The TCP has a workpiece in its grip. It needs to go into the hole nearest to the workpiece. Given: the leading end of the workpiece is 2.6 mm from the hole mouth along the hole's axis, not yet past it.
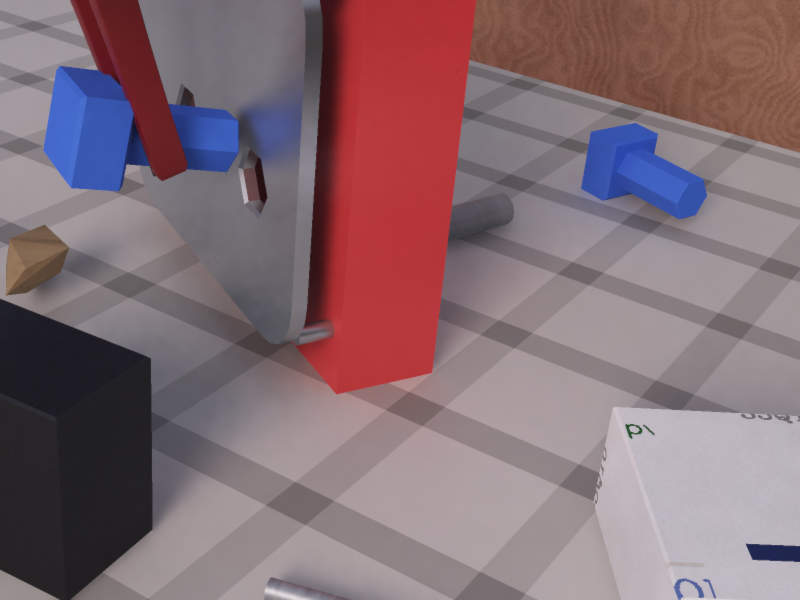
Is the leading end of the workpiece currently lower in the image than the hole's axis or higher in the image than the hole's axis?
higher
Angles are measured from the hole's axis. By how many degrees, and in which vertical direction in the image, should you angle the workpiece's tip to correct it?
11° up
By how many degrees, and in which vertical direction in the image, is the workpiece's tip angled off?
11° down
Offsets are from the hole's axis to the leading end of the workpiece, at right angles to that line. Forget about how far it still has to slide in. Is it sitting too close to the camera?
No
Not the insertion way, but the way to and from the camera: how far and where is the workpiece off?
5.9 mm too far from the camera
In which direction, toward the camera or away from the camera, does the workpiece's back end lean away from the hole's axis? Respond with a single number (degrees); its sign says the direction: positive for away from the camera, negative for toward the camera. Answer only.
-5
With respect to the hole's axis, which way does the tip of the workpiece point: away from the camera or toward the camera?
away
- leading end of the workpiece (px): [227, 141]
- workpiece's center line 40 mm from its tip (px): [68, 126]
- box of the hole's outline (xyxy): [240, 150, 265, 213]
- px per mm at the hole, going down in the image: 4.1
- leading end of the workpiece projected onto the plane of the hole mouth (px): [237, 140]
